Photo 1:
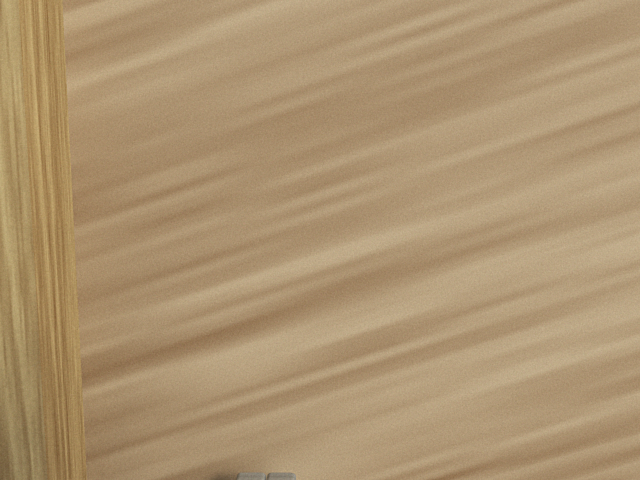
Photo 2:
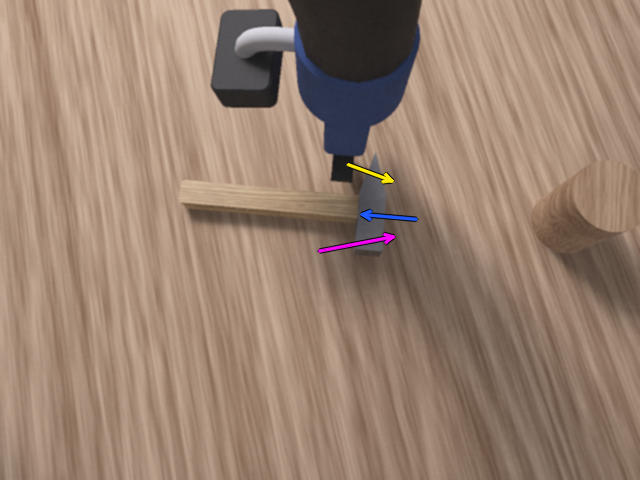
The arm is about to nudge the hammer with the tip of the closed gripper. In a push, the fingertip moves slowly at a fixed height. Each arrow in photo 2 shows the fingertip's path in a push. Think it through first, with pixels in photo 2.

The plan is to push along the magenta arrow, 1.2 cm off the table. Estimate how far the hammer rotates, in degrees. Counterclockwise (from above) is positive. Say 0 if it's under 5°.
Center of mass: (359, 211)
Path: (319, 250) to (393, 236)
Looking along the push, its line passes 2.8 cm right of the center of mass.
Pushing on the right turns it counterclockwise.
Answer: 45
